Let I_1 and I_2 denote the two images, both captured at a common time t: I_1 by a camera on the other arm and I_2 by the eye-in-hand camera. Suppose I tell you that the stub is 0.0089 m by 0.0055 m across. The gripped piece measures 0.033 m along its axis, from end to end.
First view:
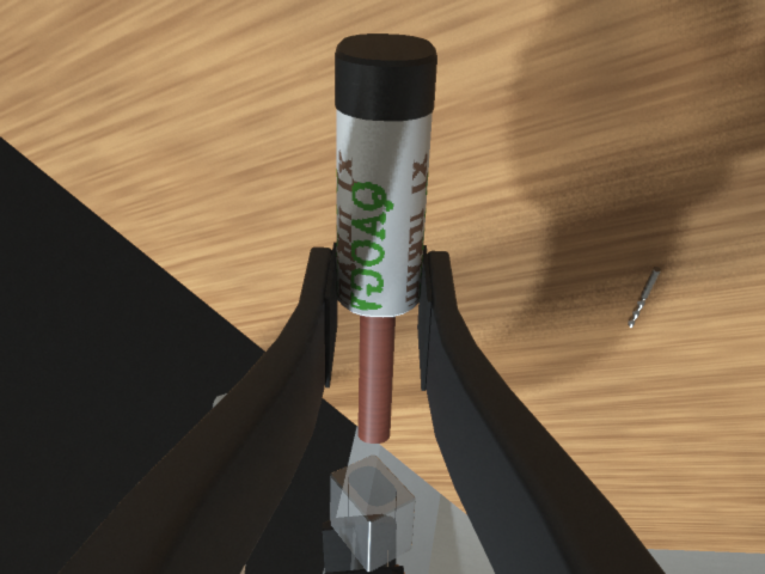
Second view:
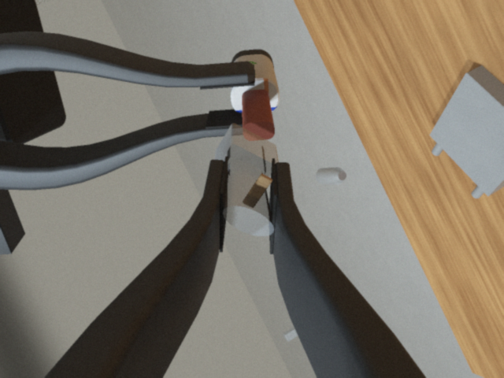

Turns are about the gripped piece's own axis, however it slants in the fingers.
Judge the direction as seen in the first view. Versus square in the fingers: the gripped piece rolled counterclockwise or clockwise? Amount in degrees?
Counterclockwise, 28 degrees

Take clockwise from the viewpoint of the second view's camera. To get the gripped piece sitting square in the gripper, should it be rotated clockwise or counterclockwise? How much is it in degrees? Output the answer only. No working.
Counterclockwise, 28 degrees

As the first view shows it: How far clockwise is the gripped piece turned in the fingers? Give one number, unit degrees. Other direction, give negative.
-28

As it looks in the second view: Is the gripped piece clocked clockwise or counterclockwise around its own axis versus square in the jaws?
Clockwise
